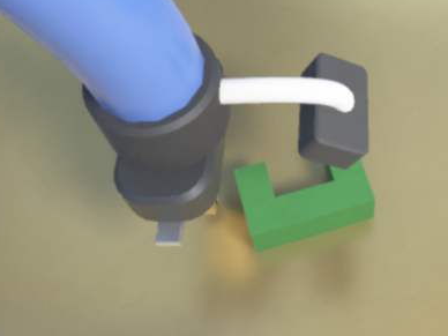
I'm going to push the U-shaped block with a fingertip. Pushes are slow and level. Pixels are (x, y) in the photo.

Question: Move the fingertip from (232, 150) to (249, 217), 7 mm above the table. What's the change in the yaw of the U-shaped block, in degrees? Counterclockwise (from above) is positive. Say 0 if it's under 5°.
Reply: 32
